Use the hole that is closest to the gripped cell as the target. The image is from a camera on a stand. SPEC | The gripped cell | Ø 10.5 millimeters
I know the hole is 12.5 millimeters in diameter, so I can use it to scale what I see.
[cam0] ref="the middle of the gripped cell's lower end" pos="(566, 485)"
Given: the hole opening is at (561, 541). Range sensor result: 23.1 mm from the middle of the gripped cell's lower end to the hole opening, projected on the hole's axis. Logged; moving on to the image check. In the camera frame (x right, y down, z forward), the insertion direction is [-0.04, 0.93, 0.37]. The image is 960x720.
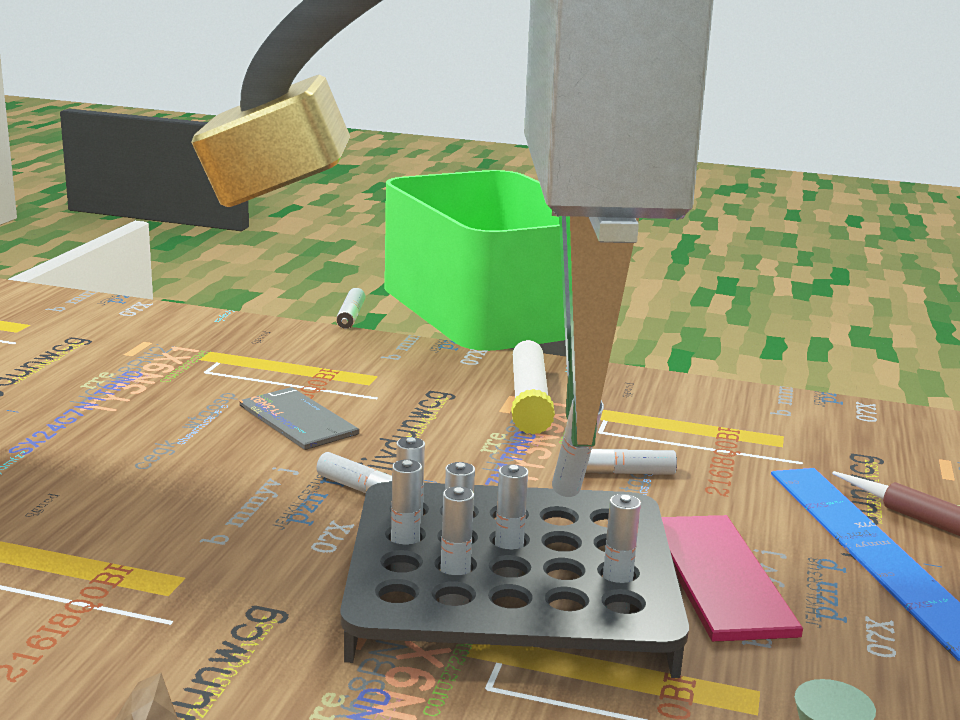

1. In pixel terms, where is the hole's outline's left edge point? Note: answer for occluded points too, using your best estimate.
(544, 539)
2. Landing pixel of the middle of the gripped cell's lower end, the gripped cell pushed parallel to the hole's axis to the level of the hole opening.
(561, 542)
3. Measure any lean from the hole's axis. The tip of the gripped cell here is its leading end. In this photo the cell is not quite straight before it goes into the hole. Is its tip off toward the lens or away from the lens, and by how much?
Away from the lens, 23.6°
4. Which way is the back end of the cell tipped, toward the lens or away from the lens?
Toward the lens
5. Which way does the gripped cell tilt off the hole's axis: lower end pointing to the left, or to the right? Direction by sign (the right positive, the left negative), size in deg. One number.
-6.6
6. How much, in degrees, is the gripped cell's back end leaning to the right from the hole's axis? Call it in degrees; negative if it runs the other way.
6.6
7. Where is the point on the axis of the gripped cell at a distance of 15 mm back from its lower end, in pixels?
(573, 459)
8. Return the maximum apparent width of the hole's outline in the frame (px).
34
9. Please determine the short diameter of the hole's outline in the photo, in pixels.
17
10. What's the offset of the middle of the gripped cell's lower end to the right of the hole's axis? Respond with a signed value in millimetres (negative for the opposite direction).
0.1
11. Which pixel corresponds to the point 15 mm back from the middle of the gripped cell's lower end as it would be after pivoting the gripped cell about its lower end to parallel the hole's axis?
(569, 448)
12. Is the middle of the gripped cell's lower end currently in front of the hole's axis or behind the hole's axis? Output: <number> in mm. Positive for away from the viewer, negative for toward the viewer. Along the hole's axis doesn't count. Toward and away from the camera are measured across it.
-1.0
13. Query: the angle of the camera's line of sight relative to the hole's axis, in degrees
60.1
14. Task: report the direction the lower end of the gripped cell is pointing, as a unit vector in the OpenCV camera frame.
[-0.11, 0.69, 0.71]
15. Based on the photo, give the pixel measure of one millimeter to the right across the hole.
2.8
